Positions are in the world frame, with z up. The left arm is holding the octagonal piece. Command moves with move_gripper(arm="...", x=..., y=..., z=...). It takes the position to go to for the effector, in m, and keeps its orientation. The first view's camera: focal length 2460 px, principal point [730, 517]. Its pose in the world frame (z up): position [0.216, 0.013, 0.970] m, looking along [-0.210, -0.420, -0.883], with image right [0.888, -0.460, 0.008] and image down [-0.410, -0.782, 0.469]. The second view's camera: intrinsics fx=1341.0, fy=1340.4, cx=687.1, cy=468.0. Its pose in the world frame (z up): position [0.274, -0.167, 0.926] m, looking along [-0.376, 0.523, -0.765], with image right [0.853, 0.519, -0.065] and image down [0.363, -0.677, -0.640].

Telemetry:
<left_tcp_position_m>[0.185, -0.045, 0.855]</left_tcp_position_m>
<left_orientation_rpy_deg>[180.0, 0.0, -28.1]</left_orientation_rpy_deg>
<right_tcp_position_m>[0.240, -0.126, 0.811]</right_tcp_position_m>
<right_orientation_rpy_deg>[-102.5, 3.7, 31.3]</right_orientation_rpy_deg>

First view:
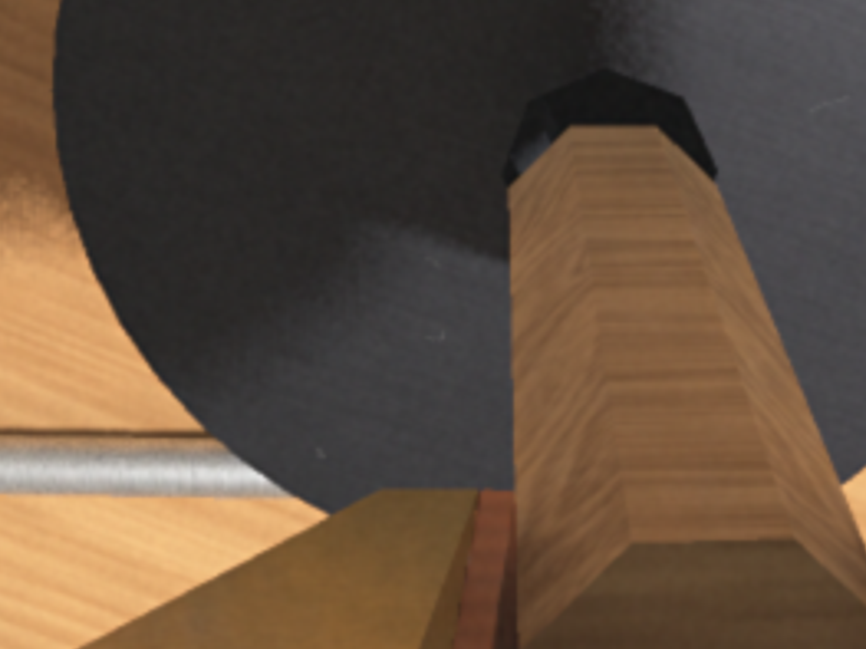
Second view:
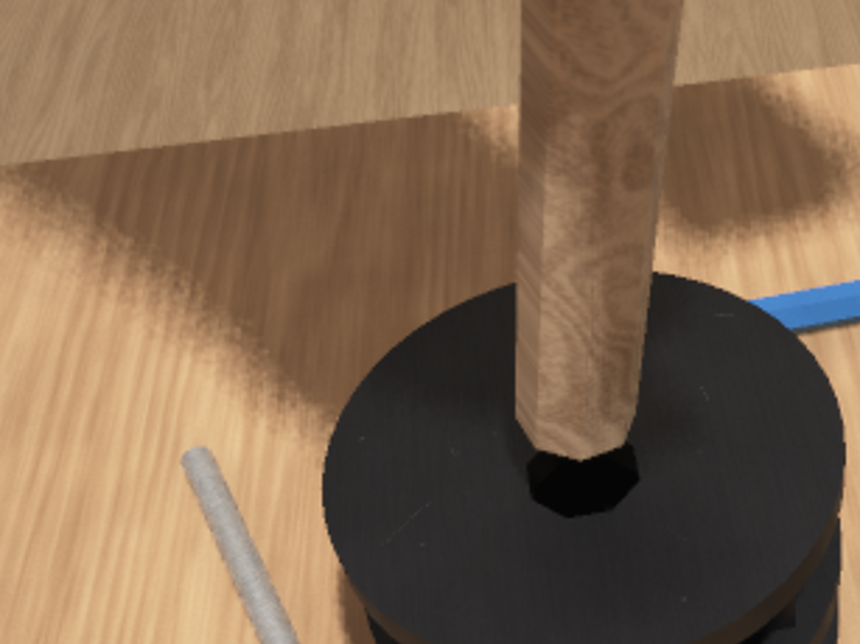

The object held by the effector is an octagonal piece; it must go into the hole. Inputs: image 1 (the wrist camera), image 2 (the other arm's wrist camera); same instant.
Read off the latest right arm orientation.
[-102.5, 3.7, 31.3]

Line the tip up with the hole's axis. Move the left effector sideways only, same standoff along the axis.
move_gripper(arm="left", x=0.184, y=-0.045, z=0.855)
